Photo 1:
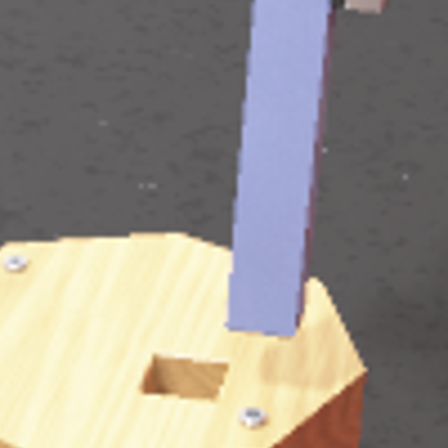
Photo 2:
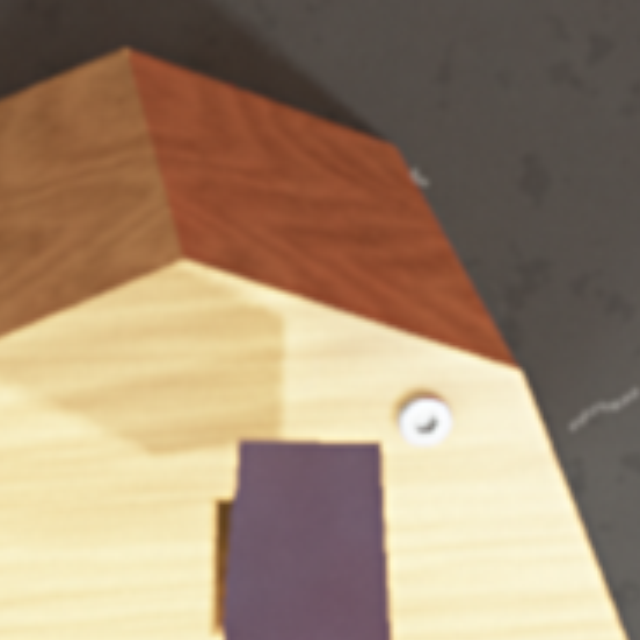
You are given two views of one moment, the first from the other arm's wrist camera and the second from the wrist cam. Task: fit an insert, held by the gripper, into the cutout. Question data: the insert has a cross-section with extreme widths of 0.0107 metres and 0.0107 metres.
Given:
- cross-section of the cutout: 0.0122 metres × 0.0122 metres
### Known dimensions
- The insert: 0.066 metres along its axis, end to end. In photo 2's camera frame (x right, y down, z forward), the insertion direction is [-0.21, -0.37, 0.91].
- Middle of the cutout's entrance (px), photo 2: (289, 561)

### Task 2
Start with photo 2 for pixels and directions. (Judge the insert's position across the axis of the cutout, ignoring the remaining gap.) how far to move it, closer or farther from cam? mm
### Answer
farther, 11.7 mm

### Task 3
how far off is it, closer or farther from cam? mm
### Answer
closer, 11.7 mm
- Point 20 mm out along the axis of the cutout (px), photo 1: (188, 262)

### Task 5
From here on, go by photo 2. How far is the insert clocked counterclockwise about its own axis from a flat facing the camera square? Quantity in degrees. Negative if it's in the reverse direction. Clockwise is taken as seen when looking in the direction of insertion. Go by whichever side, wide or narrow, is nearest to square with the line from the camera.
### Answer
-1
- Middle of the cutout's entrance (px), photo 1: (185, 376)
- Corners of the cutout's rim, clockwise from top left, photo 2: (215, 501), (365, 490), (360, 619), (214, 631)
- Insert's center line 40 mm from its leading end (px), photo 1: (290, 66)

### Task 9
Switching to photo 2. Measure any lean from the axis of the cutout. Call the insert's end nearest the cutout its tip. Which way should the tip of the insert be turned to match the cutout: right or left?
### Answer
Left
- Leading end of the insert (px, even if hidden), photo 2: (308, 499)
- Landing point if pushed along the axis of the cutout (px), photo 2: (286, 430)
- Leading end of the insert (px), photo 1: (264, 324)
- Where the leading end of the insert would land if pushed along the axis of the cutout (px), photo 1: (261, 384)

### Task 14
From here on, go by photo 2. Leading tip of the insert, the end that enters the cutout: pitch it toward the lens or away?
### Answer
Toward the lens
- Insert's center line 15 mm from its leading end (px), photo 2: (307, 610)

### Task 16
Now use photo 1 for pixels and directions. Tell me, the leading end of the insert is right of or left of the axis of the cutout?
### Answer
Right

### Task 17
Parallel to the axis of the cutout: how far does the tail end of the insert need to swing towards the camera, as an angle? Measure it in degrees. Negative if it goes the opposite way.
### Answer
10

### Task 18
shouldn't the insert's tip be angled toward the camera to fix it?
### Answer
no
